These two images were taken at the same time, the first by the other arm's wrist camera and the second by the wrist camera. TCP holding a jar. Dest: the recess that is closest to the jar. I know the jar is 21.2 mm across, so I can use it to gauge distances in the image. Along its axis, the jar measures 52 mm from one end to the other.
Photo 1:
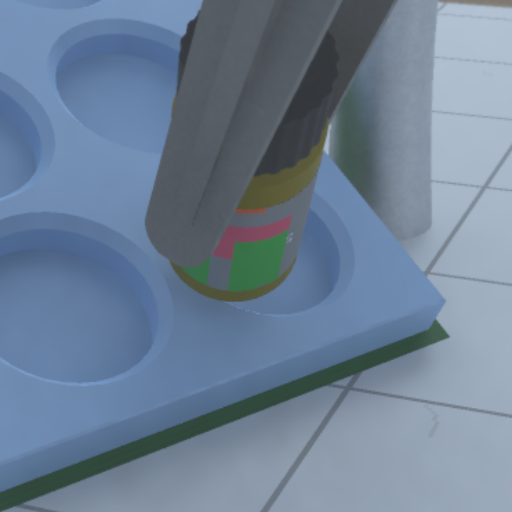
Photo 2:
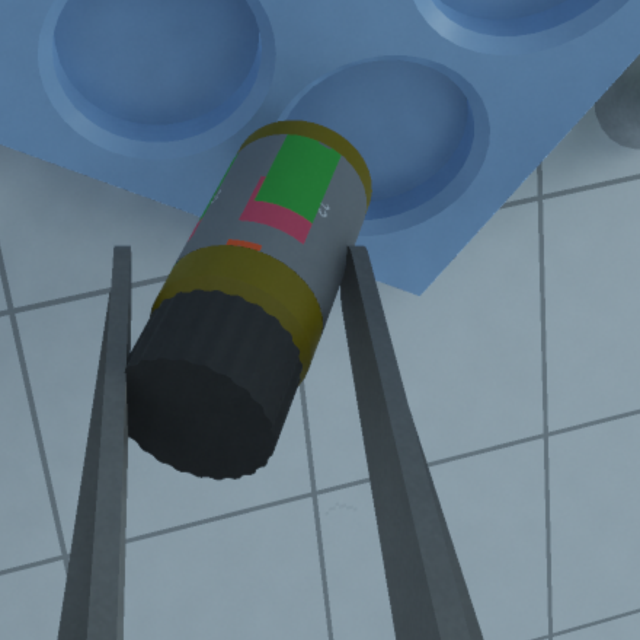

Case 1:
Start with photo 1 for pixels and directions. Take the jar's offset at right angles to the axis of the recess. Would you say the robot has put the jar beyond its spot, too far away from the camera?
No
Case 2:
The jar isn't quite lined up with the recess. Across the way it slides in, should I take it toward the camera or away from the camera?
away
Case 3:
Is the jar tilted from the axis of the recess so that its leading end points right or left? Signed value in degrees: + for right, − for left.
6.5
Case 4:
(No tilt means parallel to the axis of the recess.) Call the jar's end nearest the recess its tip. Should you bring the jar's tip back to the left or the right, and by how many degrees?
The left, 6.5°
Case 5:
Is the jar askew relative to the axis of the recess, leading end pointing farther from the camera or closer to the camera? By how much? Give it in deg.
Farther, 19.8°
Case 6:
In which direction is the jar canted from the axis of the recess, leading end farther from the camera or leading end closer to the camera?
Farther
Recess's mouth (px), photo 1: (258, 236)
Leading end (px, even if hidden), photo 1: (231, 246)
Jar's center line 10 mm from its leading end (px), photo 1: (235, 216)
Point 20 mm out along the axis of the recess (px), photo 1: (296, 150)
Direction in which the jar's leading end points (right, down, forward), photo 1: [-0.07, 0.35, 0.94]
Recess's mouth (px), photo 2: (377, 152)
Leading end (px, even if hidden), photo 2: (304, 174)
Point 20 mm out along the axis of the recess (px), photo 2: (398, 237)
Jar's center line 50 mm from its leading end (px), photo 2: (196, 409)
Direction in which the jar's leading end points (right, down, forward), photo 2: [0.35, -0.64, 0.68]
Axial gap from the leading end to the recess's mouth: 6 mm
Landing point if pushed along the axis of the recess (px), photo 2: (300, 149)
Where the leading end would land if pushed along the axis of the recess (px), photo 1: (219, 272)
